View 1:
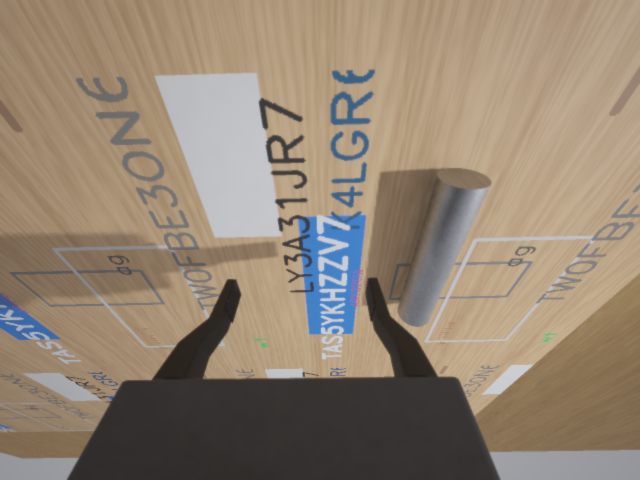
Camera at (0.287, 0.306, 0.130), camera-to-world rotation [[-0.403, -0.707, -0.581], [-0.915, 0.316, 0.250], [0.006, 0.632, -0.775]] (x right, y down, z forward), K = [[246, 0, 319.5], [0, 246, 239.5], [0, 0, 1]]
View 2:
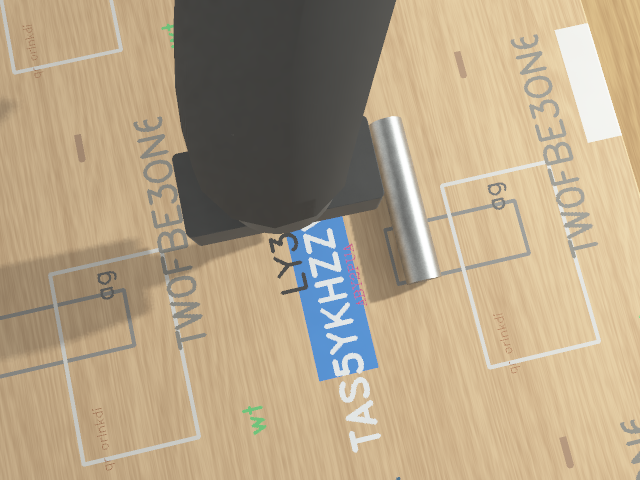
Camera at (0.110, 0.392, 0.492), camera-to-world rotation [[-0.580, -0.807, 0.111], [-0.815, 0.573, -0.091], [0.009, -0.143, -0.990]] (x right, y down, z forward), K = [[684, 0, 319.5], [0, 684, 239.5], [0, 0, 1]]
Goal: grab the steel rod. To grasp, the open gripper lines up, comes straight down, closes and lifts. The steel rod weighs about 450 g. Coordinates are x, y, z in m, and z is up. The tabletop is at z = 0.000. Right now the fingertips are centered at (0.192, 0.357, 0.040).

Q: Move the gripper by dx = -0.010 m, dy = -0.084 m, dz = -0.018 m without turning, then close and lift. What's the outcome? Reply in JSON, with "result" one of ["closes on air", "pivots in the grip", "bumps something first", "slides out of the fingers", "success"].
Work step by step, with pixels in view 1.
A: Open fingertips: (385, 232) and (514, 231)
Their height above the table: 0.022 m
Way in: clear.
The fingers overlap it by 0.003 m from their tips.
They meet a corner or a slope.
That's too steep for friction to hold.
Answer: {"result": "slides out of the fingers"}

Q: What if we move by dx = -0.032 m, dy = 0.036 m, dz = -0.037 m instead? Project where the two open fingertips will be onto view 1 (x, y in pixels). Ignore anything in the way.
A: (236, 286) and (326, 285)

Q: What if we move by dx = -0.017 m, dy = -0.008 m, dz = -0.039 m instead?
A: (276, 255) and (375, 254)

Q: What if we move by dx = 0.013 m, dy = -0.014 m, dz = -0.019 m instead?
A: (254, 241) and (379, 240)

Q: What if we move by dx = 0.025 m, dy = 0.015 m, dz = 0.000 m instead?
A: (185, 265) and (324, 264)

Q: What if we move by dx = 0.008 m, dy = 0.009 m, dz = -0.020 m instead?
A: (226, 257) and (343, 256)

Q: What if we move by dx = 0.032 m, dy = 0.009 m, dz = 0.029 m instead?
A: (155, 302) and (332, 300)

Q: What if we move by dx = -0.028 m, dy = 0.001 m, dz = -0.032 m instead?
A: (272, 276) and (370, 274)

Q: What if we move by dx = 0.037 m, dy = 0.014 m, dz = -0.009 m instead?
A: (176, 237) and (315, 236)
